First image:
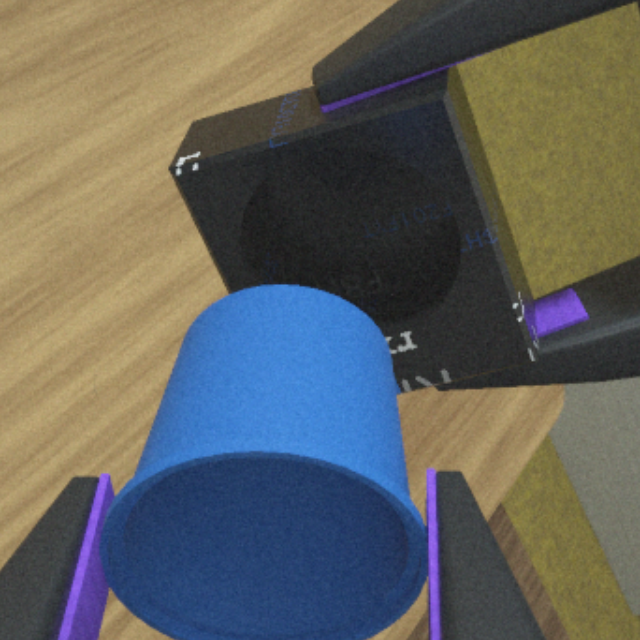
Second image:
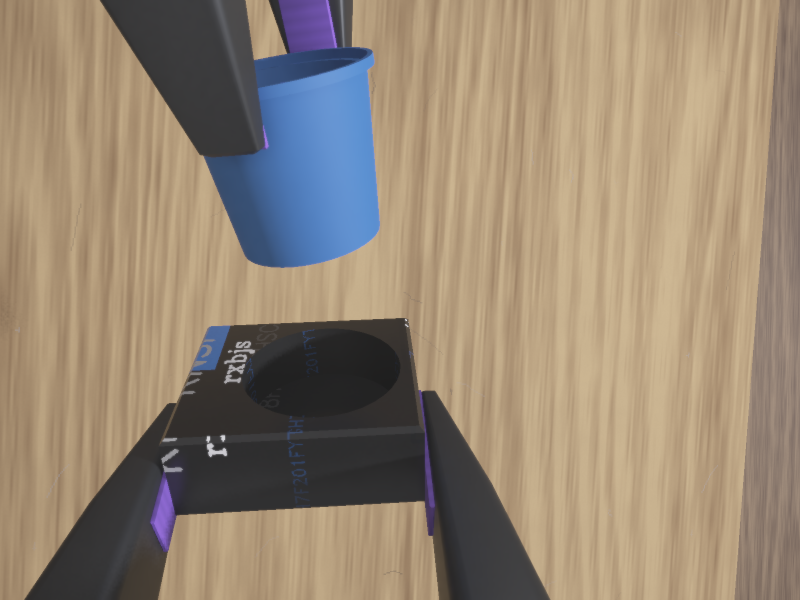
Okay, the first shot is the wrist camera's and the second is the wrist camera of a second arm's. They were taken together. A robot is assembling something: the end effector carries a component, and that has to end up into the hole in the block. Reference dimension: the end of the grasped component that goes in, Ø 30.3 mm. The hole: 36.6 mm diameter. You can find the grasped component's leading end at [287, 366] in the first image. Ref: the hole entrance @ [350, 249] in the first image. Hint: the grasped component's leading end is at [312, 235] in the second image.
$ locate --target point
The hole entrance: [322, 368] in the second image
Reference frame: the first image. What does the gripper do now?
Swing the component's tail end 5.1° left and 6.2° closer to the camera, pivoting on its leading end. Move the component 5.6 mm right and 3.8 mm closer to the camera. Then push it straight in.
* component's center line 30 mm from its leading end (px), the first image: [270, 529]
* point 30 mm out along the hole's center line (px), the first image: [330, 352]
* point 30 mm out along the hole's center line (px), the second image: [311, 249]
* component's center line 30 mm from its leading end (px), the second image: [278, 97]
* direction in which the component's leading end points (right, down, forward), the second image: [0.15, 0.86, 0.48]
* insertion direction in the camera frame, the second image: [0.02, 0.89, 0.46]
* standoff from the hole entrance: 30.4 mm
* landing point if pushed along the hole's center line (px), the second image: [322, 352]
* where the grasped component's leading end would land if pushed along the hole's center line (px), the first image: [313, 260]
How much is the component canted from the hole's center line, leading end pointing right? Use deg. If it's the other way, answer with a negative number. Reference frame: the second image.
+8.0
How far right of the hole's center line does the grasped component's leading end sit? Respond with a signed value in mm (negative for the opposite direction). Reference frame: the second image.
+0.3
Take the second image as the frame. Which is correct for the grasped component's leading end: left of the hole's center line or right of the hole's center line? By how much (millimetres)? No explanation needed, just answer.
right, 0.3 mm
